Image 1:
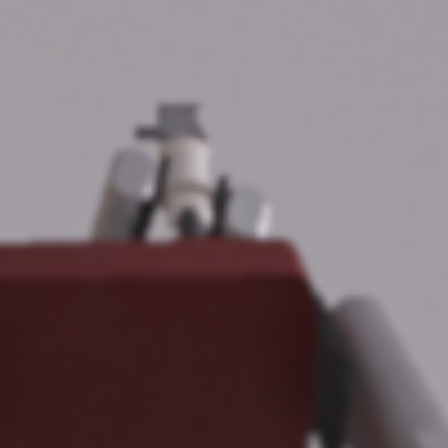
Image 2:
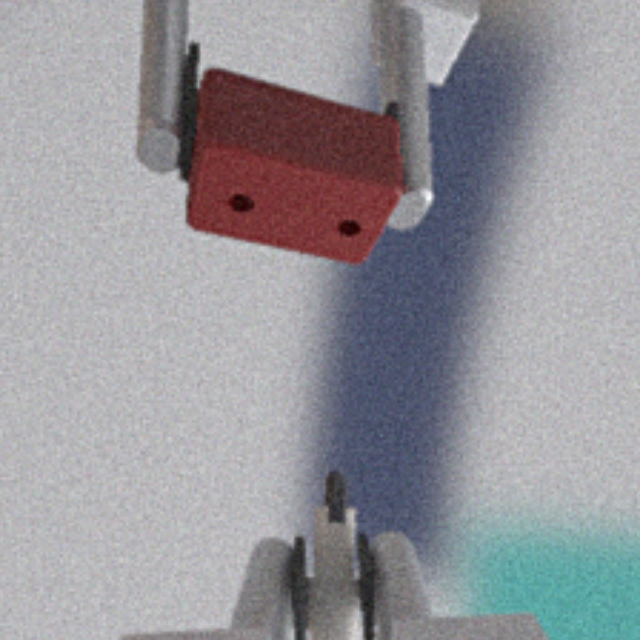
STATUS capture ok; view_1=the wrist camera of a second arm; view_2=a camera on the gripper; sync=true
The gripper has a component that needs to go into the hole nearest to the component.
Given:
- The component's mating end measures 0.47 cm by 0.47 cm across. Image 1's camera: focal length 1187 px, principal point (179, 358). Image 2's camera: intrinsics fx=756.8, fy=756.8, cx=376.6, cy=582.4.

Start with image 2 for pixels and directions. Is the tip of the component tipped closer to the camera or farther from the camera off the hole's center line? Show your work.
If it were straight, the component would be seen about 70° from end-on
It's seen about 75° from end-on
Its rear end leans 75 - 70 = 5° farther from the camera, so its tip points closer to the camera
Answer: closer
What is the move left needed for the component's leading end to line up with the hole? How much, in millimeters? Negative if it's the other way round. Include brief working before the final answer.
Tip at (335, 472), hole at (349, 228)
Gap along the axis ≈ 57.4 mm
Pushed straight in, it lands at (332, 213)
Its miss has a component of 16.5 px left
Scale that way ≈ 4.69 px/mm
Offset = 16.5 / 4.69 = 3.5 mm
Answer: -3.5
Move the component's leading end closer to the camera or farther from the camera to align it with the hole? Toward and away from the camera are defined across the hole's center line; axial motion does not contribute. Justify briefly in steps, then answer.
Image 2: tip at (335, 472), hole at (349, 228)
Image 1: tip at (190, 238), hole at (240, 328)
Let g be the gap along the axis, d the offset away from image 2's camera, and s the offset to the right in image 2
s ≈ -3.5 mm
In image 2 it looks 43.1 mm out along the axis: 0.8 g + 0.6 d + 0.01 s = 43.1
In image 1 it looks 17.4 mm out along the axis: 0.34 g + 0.81 d - 0.48 s = 17.4
Solving: g = 57.4 mm, d = -4.7 mm
Answer: farther
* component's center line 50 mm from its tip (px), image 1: (182, 155)
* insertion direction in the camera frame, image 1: [0.02, 0.35, -0.94]
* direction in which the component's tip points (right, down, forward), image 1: [0.03, 0.45, -0.89]
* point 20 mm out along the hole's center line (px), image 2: (350, 311)
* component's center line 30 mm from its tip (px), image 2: (332, 626)
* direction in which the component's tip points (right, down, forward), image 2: [0.01, -0.99, 0.11]
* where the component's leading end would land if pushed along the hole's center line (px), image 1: (204, 351)
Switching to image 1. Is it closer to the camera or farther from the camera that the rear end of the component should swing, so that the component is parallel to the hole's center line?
farther
